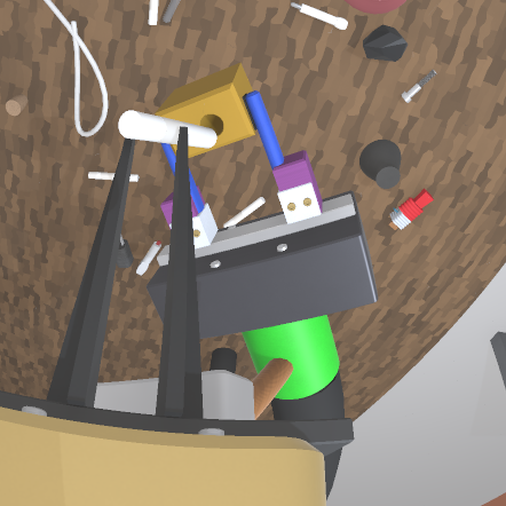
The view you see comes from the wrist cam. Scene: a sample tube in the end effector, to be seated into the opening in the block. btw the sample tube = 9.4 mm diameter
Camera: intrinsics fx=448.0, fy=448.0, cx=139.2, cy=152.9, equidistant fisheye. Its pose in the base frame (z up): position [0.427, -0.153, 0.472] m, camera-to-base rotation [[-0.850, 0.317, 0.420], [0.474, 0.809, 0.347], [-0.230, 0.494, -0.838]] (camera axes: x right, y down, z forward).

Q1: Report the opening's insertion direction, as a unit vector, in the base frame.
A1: [-0.01, 0.12, -0.99]

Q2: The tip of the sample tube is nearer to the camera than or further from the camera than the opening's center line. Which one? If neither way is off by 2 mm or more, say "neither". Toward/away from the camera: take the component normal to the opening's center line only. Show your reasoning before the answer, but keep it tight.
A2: Tip at (208, 138), opening at (211, 125)
Gap along the axis ≈ 2.2 mm
Pushed straight in, it lands at (208, 136)
Its miss has a component of 10.6 px further from the camera
Scale that way ≈ 2.0 px/mm
Offset = 10.6 / 2.0 = 5.3 mm
Answer: Further

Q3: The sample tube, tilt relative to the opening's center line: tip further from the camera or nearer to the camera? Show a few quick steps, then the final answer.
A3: Tip at (208, 138)
50 mm back along its center line: (154, 128)
If it were straight, that would be at (185, 189)
The difference has a component of 34.9 px nearer to the camera
At about 2.45 px/mm, that's 34.9 / 2.45 = 14.2 mm
Its back end leans asin(14.2 / 50) = 16° that way, so its tip points further from the camera
Answer: Further

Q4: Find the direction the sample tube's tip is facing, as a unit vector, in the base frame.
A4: [-0.07, 0.57, -0.82]

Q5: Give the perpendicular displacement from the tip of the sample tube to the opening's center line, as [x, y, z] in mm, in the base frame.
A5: [-3.2, -4.3, -0.5]

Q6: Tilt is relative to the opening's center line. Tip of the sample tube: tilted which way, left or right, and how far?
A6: 22° to the right
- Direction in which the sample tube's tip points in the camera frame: [0.52, 0.04, 0.85]
